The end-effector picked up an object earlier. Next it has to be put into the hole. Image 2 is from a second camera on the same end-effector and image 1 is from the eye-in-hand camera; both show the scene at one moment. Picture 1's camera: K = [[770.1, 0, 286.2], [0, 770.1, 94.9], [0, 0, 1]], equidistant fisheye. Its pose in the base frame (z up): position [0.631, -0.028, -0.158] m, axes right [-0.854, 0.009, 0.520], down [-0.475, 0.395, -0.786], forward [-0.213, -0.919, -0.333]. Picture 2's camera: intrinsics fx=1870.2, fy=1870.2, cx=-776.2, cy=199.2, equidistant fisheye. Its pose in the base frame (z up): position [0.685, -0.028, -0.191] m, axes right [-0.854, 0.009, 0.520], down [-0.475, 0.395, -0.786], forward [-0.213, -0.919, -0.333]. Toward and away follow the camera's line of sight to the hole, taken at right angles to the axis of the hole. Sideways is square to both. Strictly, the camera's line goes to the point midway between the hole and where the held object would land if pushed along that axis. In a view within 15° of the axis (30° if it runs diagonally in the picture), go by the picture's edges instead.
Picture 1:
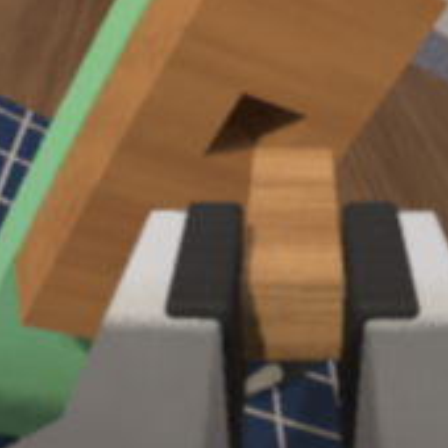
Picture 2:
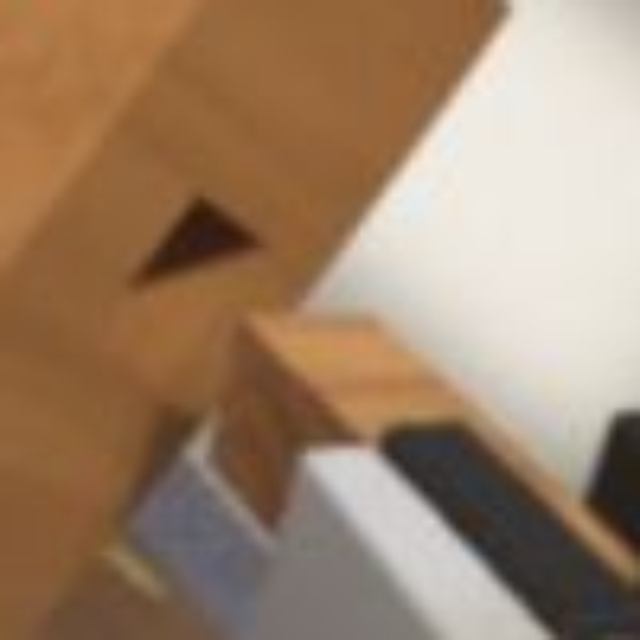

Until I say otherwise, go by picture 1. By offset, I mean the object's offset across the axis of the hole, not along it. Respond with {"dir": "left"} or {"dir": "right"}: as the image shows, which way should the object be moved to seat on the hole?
{"dir": "left"}

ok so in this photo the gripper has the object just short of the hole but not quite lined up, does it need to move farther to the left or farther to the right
farther to the left

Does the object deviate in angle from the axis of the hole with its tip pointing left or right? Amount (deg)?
right, 13°

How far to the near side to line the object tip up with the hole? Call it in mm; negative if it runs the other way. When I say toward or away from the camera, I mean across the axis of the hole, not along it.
2.3

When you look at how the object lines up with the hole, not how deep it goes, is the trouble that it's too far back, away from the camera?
Yes

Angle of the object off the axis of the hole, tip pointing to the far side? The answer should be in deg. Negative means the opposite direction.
18

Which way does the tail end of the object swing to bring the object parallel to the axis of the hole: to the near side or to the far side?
far side

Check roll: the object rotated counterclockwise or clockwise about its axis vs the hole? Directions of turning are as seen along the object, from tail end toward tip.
counterclockwise

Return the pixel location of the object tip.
(292, 182)

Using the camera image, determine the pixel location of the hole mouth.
(255, 136)

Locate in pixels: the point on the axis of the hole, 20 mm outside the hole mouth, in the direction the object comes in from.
(304, 233)

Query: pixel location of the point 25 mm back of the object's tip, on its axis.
(292, 298)

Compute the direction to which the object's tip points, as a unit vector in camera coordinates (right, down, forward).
[0.01, -0.38, 0.92]

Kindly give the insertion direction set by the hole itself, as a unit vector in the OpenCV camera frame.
[-0.32, -0.54, 0.78]

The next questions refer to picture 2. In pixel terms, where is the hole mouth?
(181, 290)

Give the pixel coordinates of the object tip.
(289, 387)

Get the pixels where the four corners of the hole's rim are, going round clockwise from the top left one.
(198, 192), (268, 245), (163, 380), (86, 338)

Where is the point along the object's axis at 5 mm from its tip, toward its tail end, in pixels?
(327, 426)

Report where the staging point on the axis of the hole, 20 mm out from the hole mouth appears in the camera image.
(392, 491)

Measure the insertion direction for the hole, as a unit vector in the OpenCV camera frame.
[-0.32, -0.54, 0.78]

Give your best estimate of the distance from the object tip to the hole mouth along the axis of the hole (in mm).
9.0 mm

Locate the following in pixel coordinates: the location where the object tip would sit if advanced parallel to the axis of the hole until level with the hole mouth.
(198, 303)

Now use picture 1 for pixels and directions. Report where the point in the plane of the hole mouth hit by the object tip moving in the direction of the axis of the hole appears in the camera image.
(272, 142)

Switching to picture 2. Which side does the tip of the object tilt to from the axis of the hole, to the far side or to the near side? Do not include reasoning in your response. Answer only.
far side

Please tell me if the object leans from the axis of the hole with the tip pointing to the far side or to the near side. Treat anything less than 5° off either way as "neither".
far side
